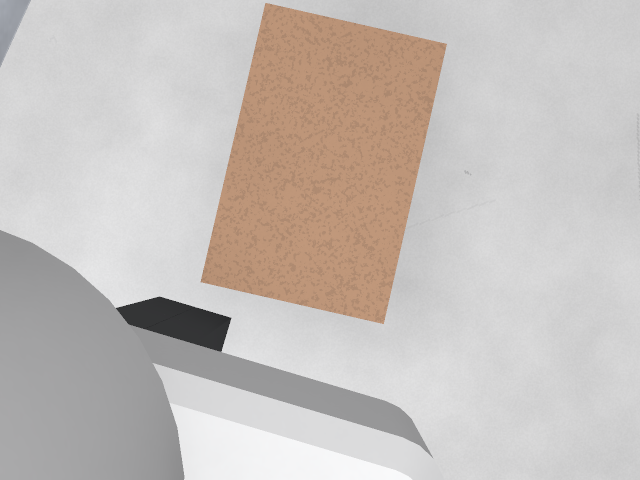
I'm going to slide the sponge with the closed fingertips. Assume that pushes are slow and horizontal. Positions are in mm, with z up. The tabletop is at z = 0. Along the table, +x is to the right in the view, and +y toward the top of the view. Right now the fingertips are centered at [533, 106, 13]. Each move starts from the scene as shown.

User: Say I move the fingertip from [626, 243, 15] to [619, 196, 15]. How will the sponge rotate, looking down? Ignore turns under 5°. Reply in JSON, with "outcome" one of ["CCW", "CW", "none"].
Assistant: {"outcome": "CW"}

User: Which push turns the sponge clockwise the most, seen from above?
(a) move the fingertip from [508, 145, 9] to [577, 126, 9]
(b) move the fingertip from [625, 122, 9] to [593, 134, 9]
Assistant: (b)

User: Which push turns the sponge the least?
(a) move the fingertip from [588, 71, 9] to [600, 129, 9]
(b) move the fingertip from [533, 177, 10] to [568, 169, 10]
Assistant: (b)

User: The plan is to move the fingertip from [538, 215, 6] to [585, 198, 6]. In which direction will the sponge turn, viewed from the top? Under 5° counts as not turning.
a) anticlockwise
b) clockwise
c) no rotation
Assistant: b

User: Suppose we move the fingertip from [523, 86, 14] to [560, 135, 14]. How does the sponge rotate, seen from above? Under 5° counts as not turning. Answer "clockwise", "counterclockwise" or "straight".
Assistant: straight

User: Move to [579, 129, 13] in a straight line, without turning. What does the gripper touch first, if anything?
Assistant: The sponge

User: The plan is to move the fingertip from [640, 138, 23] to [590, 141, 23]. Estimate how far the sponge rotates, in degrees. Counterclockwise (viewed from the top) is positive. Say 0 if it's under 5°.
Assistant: -24

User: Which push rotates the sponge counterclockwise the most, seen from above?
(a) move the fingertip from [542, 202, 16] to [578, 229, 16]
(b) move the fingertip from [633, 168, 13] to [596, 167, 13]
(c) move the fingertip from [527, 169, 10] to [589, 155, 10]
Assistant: (c)

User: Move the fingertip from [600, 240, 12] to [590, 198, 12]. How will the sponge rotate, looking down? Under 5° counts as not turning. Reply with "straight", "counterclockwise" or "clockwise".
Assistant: straight

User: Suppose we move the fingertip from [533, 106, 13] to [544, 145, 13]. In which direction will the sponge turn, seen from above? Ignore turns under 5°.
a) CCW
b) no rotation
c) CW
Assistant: c
